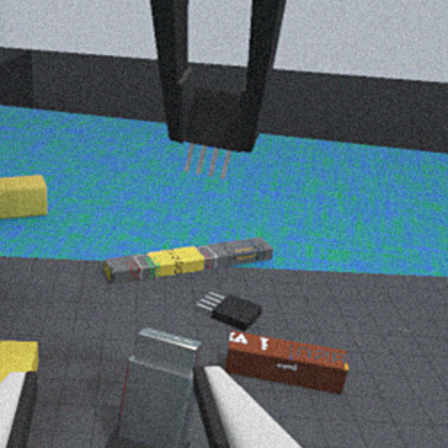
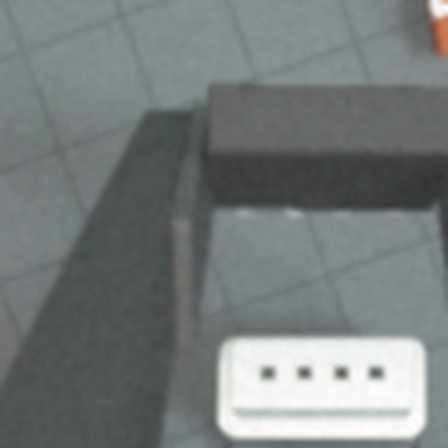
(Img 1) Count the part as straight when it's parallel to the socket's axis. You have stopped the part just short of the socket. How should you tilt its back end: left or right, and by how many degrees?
Left, 2.3°

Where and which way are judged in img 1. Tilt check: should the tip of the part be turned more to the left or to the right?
right

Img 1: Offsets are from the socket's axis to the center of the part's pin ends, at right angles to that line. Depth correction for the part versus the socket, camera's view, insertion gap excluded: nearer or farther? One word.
nearer

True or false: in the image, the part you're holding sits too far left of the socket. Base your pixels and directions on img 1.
False

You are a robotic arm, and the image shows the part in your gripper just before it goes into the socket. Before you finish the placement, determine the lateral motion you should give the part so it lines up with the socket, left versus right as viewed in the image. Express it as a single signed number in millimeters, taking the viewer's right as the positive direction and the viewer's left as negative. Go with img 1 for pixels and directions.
-1.3 mm

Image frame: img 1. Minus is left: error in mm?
1.3 mm
